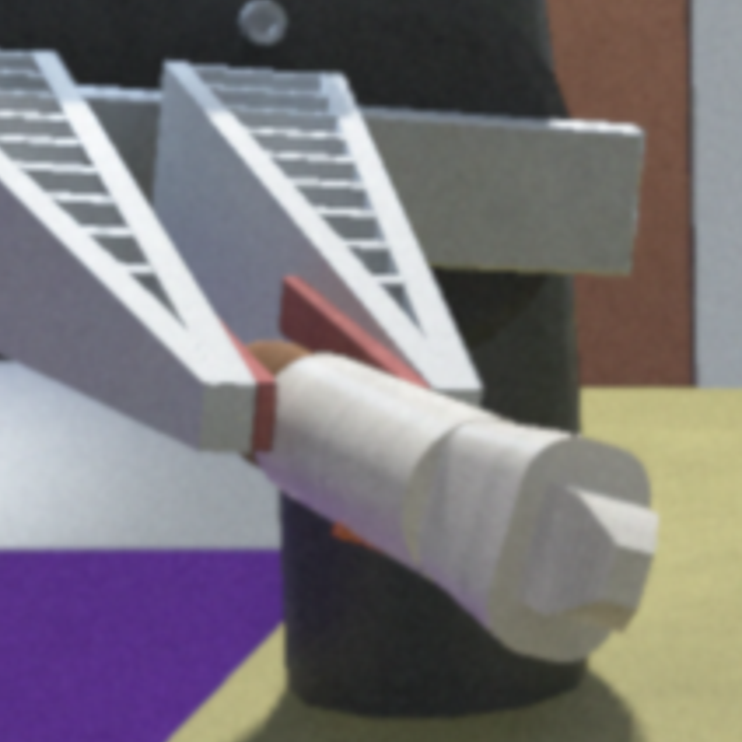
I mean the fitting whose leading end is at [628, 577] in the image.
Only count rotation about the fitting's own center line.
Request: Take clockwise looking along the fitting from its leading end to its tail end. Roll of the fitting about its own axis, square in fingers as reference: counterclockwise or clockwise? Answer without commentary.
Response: Clockwise
